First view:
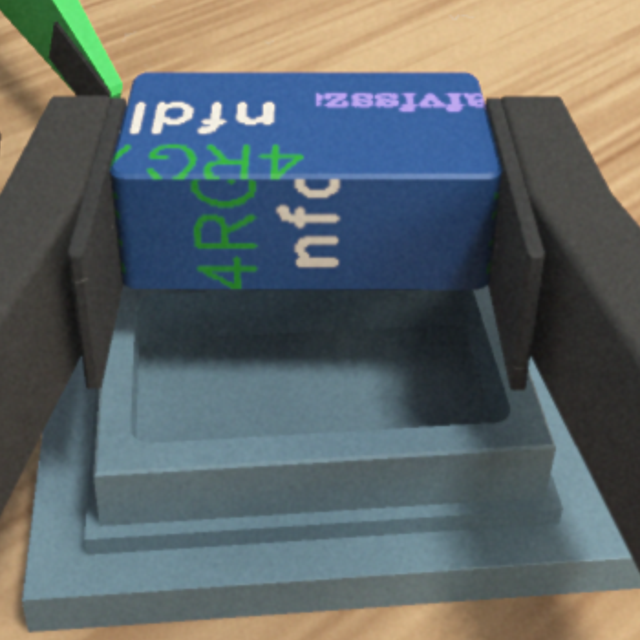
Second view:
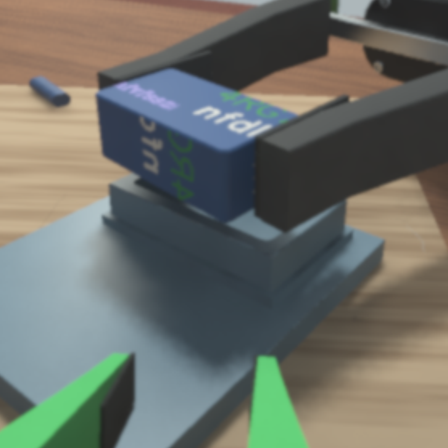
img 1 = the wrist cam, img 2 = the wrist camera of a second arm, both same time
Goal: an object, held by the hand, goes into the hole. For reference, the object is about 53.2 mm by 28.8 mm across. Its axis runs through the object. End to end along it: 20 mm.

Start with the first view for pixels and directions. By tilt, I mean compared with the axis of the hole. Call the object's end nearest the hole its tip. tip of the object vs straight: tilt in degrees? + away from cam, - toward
-3°
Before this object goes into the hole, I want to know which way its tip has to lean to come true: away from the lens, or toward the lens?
Away from the lens
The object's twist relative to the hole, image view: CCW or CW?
CW
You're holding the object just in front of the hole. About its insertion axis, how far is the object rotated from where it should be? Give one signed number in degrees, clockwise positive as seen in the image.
+6°
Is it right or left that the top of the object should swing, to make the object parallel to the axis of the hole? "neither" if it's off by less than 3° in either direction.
neither
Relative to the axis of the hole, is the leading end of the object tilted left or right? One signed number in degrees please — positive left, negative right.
-1
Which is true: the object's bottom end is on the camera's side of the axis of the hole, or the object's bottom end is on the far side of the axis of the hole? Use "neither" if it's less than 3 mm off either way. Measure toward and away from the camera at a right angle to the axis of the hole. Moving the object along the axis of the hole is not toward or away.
far side
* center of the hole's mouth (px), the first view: (314,354)
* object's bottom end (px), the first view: (305,230)
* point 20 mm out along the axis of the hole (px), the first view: (317,253)
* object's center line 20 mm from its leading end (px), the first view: (305,119)
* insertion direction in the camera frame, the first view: [-0.02, 0.83, 0.55]
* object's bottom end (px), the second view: (196,168)
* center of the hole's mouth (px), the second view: (226,190)
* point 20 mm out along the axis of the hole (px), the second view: (226,131)
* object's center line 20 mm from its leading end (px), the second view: (193,103)
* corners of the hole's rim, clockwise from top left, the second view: (129,182), (194,152), (326,199), (268,242)
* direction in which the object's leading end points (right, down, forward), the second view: [-0.01, 0.91, 0.42]
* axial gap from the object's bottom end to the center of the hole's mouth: 13 mm
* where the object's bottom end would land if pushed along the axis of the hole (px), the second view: (197,208)
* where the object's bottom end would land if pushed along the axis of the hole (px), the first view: (303,293)
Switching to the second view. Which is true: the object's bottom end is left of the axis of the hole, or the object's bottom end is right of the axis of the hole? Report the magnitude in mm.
left, 9 mm
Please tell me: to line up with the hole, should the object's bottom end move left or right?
right
